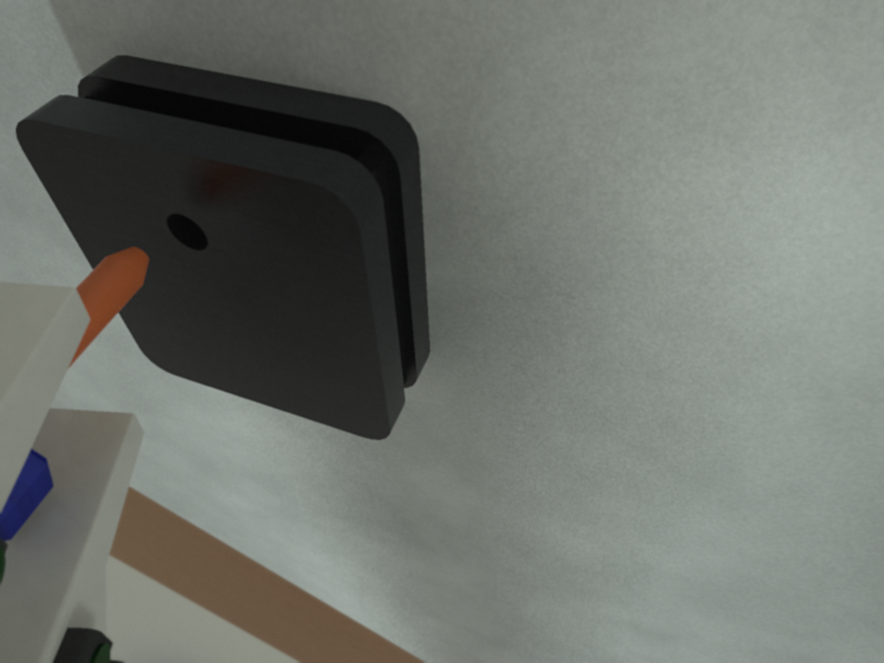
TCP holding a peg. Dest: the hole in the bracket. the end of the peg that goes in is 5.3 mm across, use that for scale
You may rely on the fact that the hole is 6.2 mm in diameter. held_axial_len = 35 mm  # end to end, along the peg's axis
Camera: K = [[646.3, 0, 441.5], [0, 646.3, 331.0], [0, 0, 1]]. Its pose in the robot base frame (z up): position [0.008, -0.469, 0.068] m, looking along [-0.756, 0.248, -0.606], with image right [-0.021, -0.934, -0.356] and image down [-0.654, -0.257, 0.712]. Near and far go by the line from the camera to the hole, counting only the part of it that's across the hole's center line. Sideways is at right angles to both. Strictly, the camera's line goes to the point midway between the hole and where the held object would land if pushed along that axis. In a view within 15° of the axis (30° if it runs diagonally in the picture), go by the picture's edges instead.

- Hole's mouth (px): (187, 232)
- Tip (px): (139, 254)
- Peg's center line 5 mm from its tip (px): (114, 281)
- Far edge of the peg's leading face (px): (136, 257)
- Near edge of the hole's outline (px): (196, 223)
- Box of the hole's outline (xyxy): [166, 213, 207, 250]
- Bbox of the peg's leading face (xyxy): [130, 246, 149, 262]
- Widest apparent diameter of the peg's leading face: 22 px
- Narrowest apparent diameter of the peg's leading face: 9 px
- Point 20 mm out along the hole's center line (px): (84, 339)
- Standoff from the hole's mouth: 6.5 mm
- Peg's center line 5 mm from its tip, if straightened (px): (113, 280)
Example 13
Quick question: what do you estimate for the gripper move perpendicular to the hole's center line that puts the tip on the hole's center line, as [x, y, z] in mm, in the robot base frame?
[-1.0, -2.2, 0.0]
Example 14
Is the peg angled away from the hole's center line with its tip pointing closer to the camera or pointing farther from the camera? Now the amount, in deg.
Closer, 2°
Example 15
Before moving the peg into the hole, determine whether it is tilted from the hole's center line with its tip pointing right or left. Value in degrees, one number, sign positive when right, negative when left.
-2
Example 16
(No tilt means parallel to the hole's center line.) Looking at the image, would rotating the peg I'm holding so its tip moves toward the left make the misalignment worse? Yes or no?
Yes
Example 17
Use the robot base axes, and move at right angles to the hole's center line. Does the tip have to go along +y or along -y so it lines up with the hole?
-y
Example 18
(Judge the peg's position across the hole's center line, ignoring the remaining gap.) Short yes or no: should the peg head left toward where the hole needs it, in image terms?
No
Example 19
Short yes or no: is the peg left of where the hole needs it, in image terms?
Yes
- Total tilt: 3°
